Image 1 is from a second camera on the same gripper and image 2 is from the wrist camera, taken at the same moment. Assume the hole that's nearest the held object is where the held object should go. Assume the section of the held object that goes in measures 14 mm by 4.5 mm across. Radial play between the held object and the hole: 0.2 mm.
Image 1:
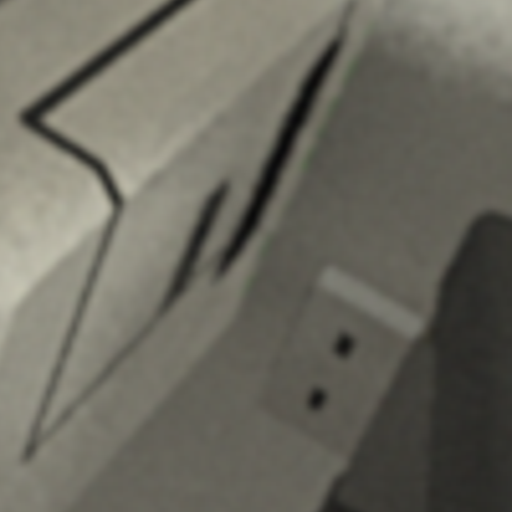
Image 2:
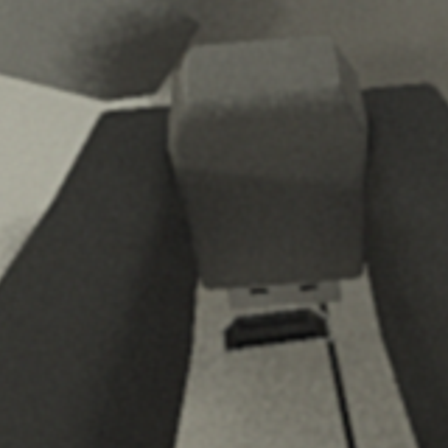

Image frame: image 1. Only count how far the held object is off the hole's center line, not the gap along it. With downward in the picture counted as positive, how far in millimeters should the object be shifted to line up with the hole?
-1.2 mm
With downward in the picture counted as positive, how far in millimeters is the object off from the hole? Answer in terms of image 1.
+1.2 mm
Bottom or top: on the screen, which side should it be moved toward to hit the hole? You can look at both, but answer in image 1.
top
